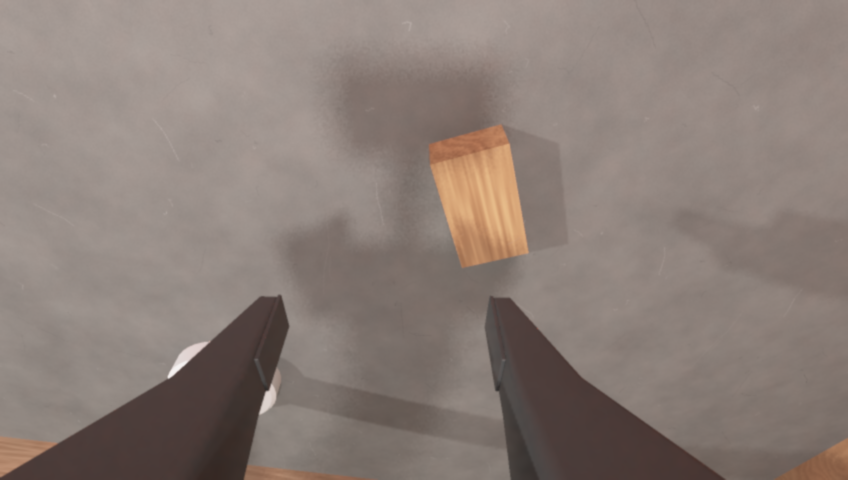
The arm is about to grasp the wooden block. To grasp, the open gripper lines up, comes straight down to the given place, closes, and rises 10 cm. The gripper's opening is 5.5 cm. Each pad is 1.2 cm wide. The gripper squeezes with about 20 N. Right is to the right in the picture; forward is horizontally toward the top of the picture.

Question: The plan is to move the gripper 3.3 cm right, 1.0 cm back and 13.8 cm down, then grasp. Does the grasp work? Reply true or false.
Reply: false

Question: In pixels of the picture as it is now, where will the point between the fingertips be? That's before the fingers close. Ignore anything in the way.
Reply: (461, 137)

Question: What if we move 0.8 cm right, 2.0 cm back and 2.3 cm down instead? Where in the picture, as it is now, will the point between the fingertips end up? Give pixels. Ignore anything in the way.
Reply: (415, 301)

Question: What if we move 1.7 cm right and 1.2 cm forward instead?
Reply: (451, 278)

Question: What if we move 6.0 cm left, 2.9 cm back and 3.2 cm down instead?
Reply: (235, 302)

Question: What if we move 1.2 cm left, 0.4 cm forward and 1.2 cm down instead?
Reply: (346, 271)
